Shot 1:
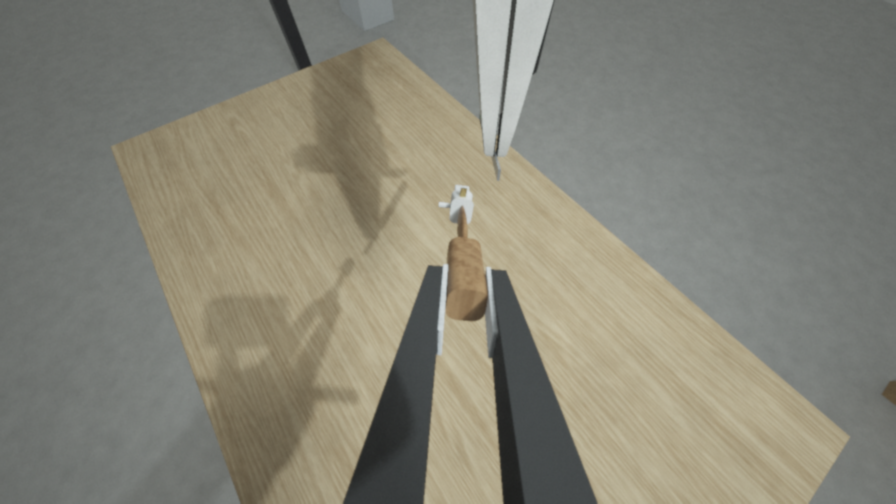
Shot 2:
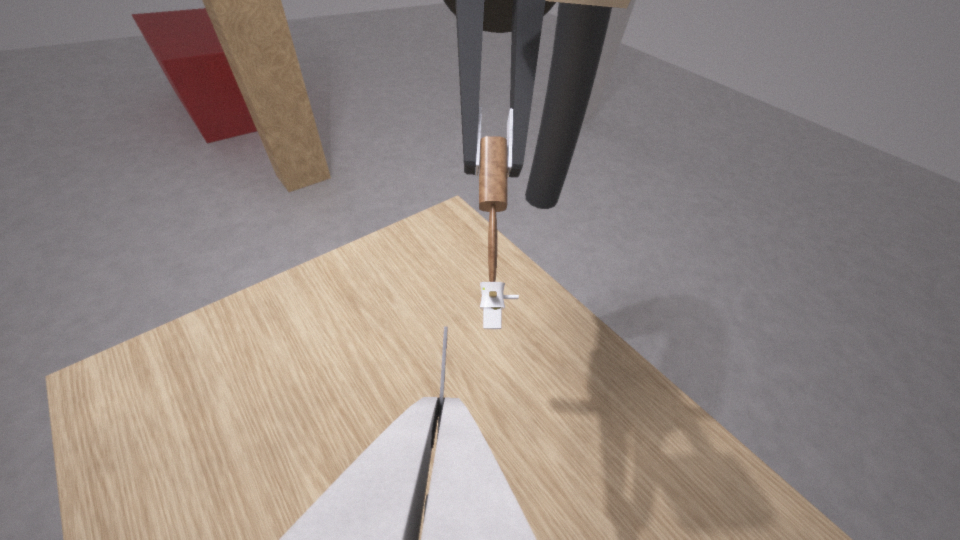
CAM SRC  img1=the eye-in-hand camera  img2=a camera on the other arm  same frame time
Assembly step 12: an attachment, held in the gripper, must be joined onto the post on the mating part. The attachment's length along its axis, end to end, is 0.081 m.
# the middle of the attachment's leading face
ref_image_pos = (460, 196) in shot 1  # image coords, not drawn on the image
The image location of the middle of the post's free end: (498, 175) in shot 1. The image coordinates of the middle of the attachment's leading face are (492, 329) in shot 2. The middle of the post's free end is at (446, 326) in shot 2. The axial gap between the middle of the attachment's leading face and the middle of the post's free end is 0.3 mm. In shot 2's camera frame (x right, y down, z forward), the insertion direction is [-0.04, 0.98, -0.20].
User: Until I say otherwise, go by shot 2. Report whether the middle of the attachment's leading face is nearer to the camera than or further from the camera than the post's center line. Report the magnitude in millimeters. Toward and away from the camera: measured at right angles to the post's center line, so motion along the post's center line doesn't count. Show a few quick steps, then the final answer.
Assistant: Shot 2: leading end at (492, 329), post at (446, 326)
Shot 1: leading end at (460, 196), post at (498, 175)
Let g be the gap along the axis, d the offset away from shot 2's camera, and s the offset to the right in shot 2
s ≈ 17.6 mm
In shot 2 it looks -0.1 mm out along the axis: 1.0 g - 0.03 d = -0.1
In shot 1 it looks 4.4 mm out along the axis: 0.36 g + 0.86 d - 0.37 s = 4.4
Solving: g = 0.3 mm, d = 12.6 mm
Answer: 12.6 mm further
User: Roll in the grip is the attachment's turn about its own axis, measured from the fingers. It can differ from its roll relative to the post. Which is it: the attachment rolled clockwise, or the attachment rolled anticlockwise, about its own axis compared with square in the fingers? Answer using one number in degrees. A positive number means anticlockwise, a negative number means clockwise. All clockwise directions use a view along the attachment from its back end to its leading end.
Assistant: -4
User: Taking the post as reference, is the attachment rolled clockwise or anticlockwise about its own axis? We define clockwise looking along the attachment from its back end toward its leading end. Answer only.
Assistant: Clockwise
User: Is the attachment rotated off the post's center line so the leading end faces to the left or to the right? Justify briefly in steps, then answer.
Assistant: Leading end at (492, 329)
50 mm back along its center line: (492, 210)
If it were straight, that would be at (496, 210)
The difference has a component of 3.6 px to the left
At about 2.33 px/mm, that's 3.6 / 2.33 = 1.5 mm
Its back end leans asin(1.5 / 50) = 2° that way, so its leading end points to the right
Answer: Right
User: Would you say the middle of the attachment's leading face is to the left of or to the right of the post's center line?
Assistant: Right
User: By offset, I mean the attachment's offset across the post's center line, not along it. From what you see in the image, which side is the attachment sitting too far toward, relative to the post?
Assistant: The right
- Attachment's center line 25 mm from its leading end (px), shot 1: (461, 218)
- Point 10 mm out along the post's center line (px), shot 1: (500, 182)
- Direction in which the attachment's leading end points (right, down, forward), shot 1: [0.01, -0.55, 0.84]
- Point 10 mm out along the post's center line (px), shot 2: (447, 299)
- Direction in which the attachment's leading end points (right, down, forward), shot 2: [-0.01, 0.98, -0.19]
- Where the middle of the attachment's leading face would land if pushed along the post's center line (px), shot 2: (492, 329)
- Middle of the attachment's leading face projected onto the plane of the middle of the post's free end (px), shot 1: (460, 195)
